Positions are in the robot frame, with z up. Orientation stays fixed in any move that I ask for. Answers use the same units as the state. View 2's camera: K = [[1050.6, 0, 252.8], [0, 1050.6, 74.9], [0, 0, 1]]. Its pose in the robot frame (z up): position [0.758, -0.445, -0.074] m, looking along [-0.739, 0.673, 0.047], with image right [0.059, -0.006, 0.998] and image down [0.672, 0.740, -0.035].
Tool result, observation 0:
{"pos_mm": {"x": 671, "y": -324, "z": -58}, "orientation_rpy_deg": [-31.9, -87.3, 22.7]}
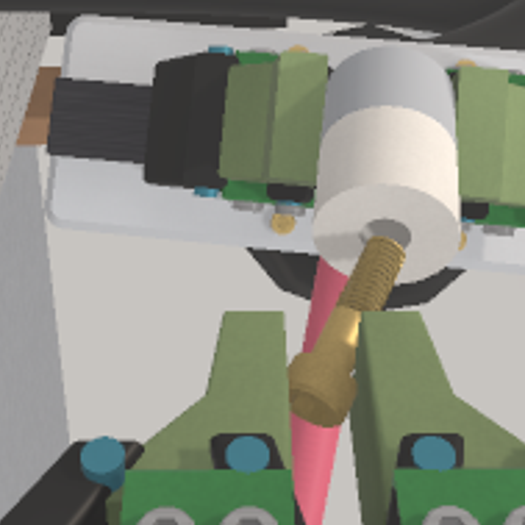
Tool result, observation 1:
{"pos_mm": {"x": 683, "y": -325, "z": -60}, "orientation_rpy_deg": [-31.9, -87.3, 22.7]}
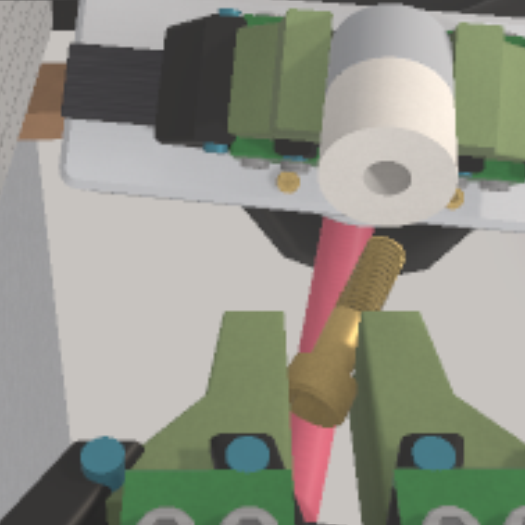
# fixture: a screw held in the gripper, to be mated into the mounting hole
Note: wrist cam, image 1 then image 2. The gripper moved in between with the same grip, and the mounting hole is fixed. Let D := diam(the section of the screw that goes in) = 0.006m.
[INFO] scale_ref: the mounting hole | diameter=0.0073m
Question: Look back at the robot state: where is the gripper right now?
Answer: {"x": 683, "y": -325, "z": -60}
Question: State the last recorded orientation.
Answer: [-31.9, -87.3, 22.7]
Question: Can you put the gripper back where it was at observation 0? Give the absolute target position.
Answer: {"x": 671, "y": -324, "z": -58}
